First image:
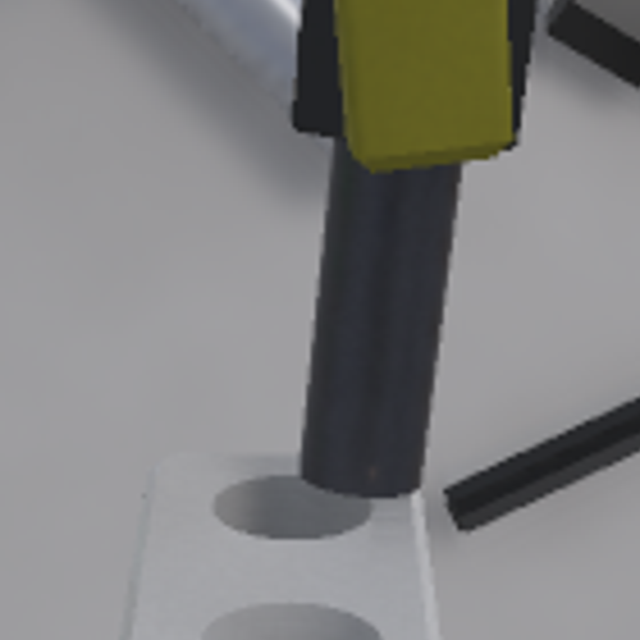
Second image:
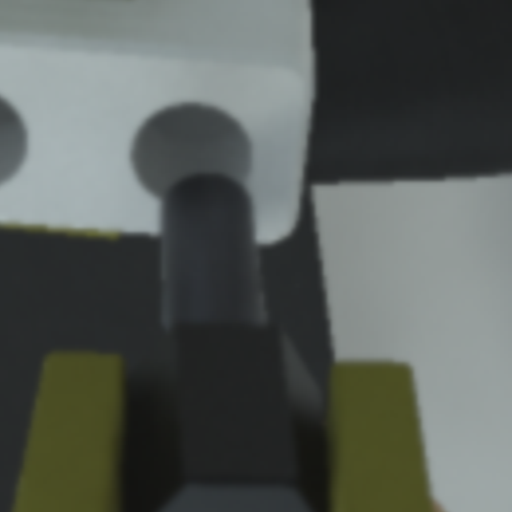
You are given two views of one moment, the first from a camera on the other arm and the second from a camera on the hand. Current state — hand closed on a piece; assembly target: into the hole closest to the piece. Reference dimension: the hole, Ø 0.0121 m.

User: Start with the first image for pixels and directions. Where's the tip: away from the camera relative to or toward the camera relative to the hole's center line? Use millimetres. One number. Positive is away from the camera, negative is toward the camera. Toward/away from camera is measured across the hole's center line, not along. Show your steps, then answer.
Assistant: The first image: tip at (360, 477), hole at (292, 506)
The second image: tip at (206, 210), hole at (191, 156)
Let g be the gap along the axis, d the offset away from the first image's camera, and s the offset to the right in the first image
s ≈ 5.0 mm
In the first image it looks 2.3 mm out along the axis: 0.92 g + 0.4 d - 0.01 s = 2.3
In the second image it looks 1.8 mm across the axis (right is positive): 1.0 d - 0.04 s = 1.8
Solving: g = 1.7 mm, d = 2.0 mm
Answer: 2.0
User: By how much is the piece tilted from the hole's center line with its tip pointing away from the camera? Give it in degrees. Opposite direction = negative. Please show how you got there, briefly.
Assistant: If it were straight, the piece would be seen about 67° from end-on
It's seen about 72° from end-on
Its tail end leans 72 - 67 = 5° away from the camera, so its tip points toward the camera
Answer: -5
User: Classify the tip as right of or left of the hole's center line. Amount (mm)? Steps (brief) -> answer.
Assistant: Tip at (360, 477), hole at (292, 506)
Gap along the axis ≈ 1.7 mm
Pushed straight in, it lands at (359, 497)
Its miss has a component of 66.8 px right
Scale that way ≈ 13.23 px/mm
Offset = 66.8 / 13.23 = 5.0 mm
Answer: 5.0 mm right
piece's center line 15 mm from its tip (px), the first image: (382, 282)
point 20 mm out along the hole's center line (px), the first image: (297, 247)
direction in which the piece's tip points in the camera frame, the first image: [-0.09, 0.92, 0.39]
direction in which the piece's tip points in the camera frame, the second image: [-0.03, -0.65, 0.76]
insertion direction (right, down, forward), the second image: [0.04, -0.58, 0.81]
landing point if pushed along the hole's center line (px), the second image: (206, 201)
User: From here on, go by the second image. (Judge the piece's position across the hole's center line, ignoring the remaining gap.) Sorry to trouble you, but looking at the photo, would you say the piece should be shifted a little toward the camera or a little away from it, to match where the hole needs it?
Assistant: toward
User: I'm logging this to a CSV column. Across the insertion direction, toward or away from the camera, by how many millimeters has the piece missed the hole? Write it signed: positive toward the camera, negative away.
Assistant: -5.1
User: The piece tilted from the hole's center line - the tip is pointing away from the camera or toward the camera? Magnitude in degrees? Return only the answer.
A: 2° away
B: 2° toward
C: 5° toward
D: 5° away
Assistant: C
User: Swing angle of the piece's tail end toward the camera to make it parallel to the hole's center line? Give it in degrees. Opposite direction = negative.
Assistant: 5
